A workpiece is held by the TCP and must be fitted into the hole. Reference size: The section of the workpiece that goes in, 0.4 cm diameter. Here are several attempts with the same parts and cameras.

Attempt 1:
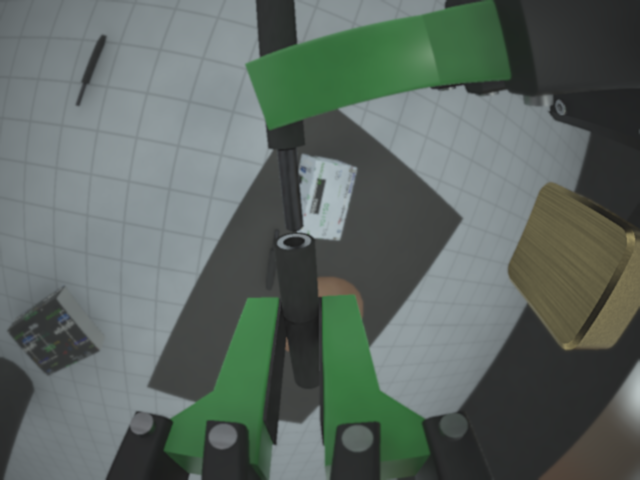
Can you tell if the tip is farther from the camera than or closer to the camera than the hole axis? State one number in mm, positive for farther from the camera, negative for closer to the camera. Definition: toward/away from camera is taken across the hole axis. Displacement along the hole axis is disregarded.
+2

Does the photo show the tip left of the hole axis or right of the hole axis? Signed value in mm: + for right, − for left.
0

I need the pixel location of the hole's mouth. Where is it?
(294, 241)

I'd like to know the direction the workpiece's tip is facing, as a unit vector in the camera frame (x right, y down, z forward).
[0.06, 0.90, 0.43]

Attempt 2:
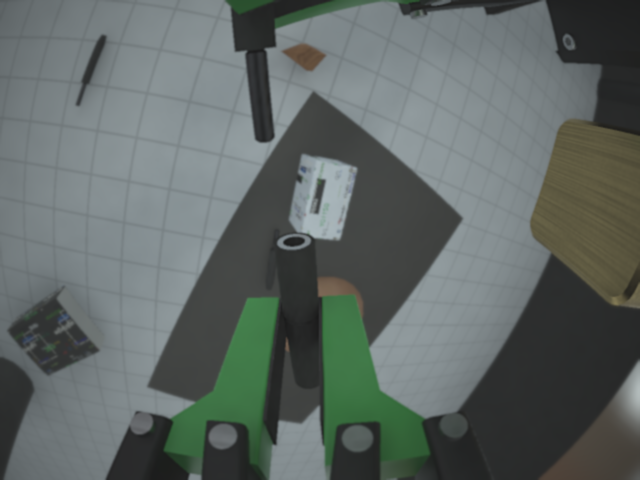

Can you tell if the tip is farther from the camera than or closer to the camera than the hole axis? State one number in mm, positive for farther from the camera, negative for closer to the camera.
+3

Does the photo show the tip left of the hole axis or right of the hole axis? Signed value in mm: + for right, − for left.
-4

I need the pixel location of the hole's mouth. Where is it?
(294, 241)

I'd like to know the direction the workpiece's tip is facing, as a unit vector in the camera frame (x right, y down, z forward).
[0.04, 0.79, 0.62]

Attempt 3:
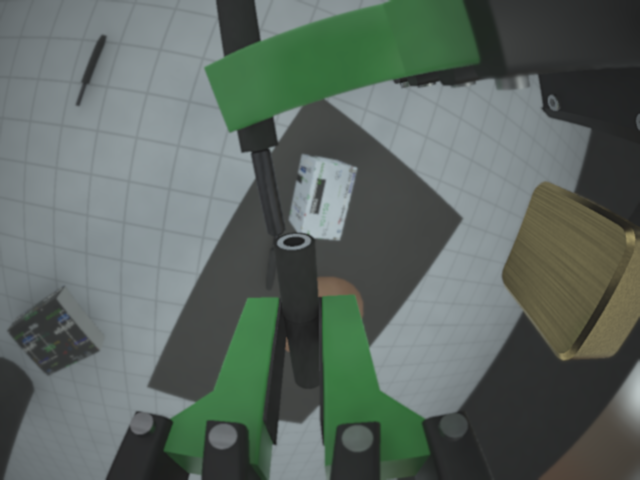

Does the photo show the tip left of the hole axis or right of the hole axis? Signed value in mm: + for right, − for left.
-3

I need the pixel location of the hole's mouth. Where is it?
(294, 241)

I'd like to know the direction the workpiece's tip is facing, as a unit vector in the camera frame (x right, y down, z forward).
[0.15, 0.91, 0.40]

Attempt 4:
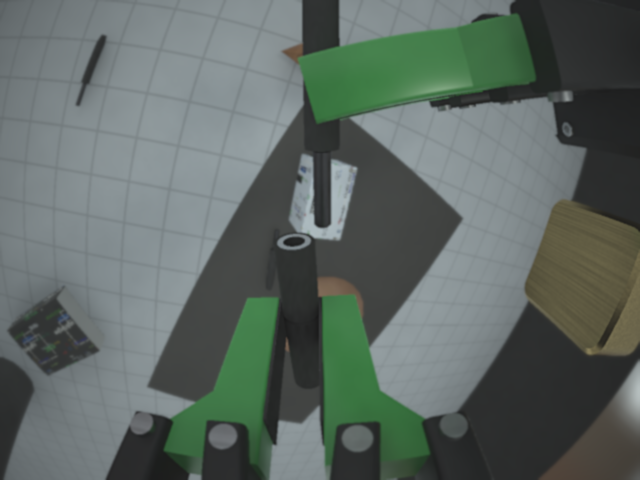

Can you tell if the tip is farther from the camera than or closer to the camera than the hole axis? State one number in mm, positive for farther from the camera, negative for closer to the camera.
+7

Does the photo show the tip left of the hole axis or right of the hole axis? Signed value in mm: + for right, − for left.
+7

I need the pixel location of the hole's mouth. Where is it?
(294, 241)

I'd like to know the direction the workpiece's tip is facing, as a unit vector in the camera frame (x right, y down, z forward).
[0.01, 0.89, 0.46]

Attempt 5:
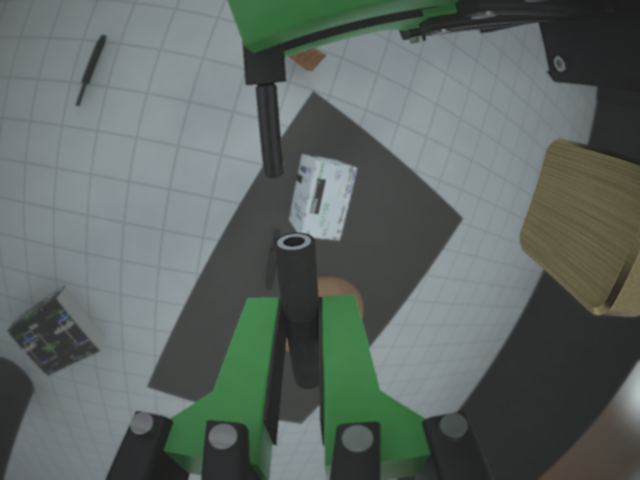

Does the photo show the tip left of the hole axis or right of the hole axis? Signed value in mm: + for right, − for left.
-3

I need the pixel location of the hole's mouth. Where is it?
(294, 241)

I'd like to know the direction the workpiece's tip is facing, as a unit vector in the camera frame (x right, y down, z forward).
[0.05, 0.88, 0.47]

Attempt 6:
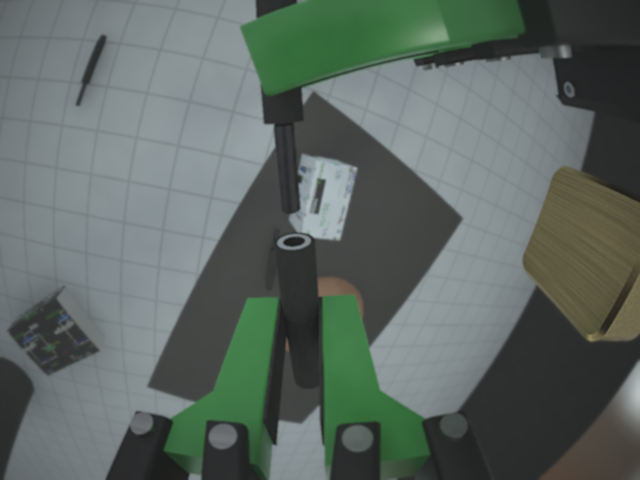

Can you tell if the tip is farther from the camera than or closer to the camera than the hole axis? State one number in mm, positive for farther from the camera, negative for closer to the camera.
0

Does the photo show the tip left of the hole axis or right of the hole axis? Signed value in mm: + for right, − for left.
0

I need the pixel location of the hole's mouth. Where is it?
(294, 241)

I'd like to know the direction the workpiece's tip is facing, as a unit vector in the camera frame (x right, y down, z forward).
[0.05, 0.89, 0.46]

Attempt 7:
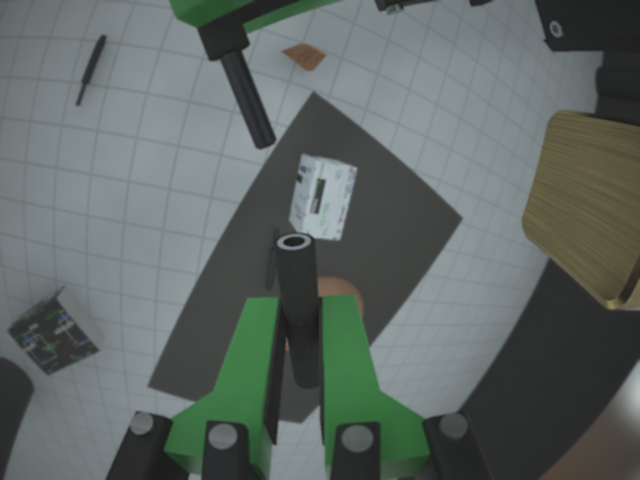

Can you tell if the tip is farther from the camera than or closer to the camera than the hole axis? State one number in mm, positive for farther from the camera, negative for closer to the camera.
-5

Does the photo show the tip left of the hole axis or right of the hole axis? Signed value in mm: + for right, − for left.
-3

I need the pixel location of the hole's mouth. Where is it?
(294, 241)

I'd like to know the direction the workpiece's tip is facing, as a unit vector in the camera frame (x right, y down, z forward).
[0.33, 0.84, 0.43]

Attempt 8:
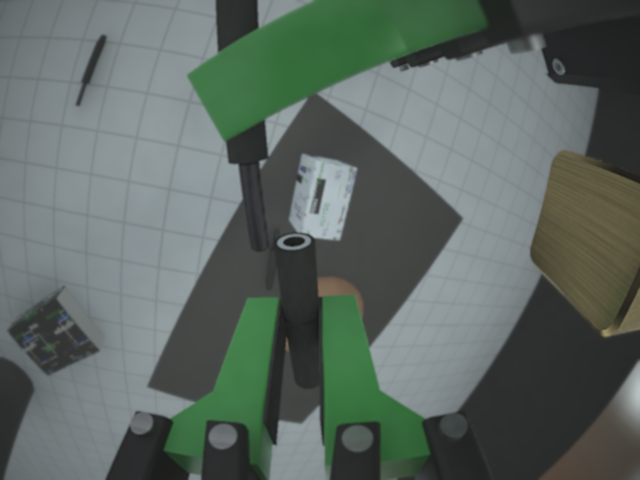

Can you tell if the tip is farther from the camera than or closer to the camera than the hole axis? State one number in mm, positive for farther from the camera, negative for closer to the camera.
-3

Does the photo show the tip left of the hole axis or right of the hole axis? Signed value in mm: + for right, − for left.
-7

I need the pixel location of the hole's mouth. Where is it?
(294, 241)

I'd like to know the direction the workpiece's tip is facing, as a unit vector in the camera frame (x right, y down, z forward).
[0.05, 0.91, 0.42]
